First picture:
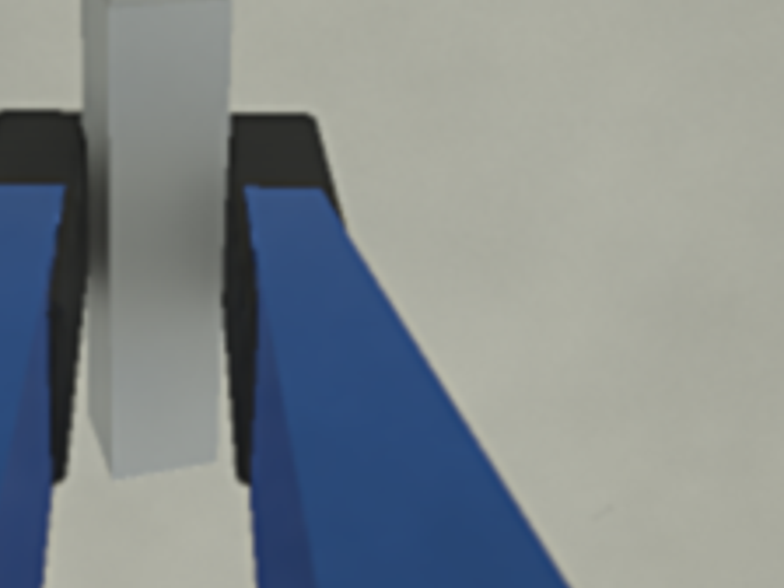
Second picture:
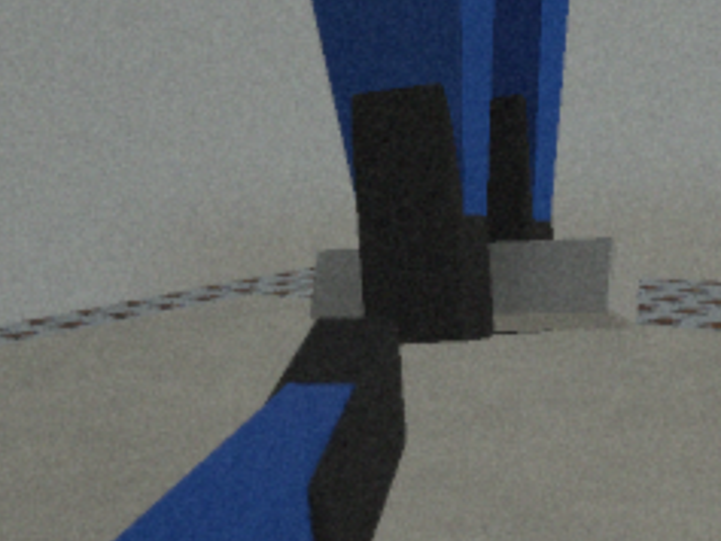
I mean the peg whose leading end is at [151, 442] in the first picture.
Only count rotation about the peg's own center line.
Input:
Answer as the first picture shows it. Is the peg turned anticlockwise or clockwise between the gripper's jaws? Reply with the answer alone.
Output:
Anticlockwise
